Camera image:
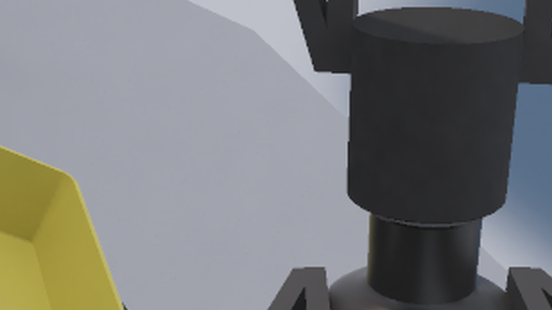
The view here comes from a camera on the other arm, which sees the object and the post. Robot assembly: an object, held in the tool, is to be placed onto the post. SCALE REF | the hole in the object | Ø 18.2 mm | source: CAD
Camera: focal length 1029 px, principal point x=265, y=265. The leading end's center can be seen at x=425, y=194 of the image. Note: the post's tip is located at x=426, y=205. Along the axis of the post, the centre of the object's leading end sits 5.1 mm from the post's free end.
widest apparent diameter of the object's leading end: 159 px
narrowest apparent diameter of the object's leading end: 57 px
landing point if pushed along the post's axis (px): x=422, y=228
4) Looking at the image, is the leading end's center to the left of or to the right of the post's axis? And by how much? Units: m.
0.0003 m left
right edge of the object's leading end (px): x=505, y=198
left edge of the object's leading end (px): x=346, y=189
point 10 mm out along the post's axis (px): x=431, y=139
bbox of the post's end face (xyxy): [370, 185, 483, 227]
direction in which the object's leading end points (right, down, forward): [0.00, 0.90, 0.43]
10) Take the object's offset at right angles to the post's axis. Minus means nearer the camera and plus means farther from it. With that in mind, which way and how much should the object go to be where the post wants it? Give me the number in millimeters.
+8.6 mm
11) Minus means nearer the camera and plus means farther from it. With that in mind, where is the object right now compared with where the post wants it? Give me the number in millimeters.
-8.6 mm
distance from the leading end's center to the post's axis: 0.0086 m
